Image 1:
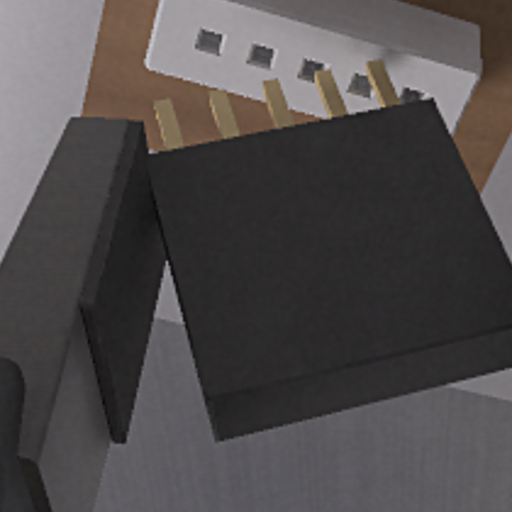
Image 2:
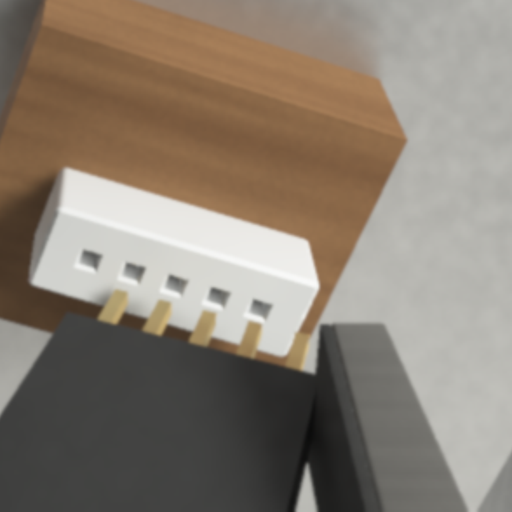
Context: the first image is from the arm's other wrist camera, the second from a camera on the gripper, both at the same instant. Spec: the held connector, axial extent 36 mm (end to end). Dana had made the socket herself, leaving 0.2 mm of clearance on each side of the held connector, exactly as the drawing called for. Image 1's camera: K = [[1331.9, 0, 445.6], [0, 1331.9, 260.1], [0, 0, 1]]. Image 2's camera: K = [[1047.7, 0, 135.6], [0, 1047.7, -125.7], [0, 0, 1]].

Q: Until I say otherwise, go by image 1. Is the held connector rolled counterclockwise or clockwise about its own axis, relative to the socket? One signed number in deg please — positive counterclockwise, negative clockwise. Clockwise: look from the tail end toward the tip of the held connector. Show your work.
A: Across its tip, its midline runs from (155, 107) to (381, 64)
Matched to the socket, that would run from (156, 79) to (375, 91)
So it's rolled about 18° counterclockwise
=> +18

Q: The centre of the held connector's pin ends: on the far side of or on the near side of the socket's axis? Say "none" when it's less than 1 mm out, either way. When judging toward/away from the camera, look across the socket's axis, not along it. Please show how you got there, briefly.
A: Image 1: tip at (270, 85), socket at (313, 71)
Image 2: tip at (209, 317), socket at (174, 285)
Let g be the gap along the axis, d the offset away from image 1's camera, and s the offset to the right in image 1
s ≈ -3.8 mm
In image 1 it looks 1.9 mm out along the axis: 0.6 g + 0.8 d + 0.02 s = 1.9
In image 2 it looks 3.4 mm out along the axis: 0.63 g - 0.75 d - 0.19 s = 3.4
Solving: g = 3.8 mm, d = -0.4 mm
=> none

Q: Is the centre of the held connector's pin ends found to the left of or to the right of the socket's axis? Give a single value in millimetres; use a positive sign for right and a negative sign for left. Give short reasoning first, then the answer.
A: Tip at (270, 85), socket at (313, 71)
Gap along the axis ≈ 3.8 mm
Pushed straight in, it lands at (274, 62)
Its miss has a component of 40.0 px left
Scale that way ≈ 10.41 px/mm
Offset = 40.0 / 10.41 = 3.8 mm
=> -3.8

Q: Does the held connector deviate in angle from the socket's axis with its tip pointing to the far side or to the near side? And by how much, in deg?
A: Near side, 2°

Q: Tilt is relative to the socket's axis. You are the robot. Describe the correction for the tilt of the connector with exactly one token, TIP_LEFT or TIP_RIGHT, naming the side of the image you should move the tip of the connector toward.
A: TIP_RIGHT

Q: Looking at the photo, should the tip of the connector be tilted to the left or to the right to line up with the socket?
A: To the right.

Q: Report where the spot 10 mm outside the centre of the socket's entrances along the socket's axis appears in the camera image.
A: (304, 136)

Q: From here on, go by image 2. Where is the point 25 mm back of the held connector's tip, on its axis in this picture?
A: (136, 485)

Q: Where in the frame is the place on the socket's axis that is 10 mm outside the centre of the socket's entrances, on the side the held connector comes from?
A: (178, 351)

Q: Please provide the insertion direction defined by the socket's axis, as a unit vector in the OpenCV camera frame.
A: [0.00, -0.30, 0.95]

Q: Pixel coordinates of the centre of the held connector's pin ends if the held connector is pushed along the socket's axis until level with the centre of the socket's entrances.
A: (207, 293)
